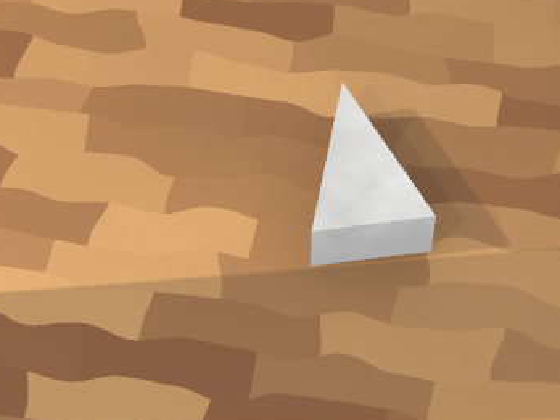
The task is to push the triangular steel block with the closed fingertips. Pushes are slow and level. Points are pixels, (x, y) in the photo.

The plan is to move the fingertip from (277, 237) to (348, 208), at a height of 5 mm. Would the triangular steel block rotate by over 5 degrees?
Yes
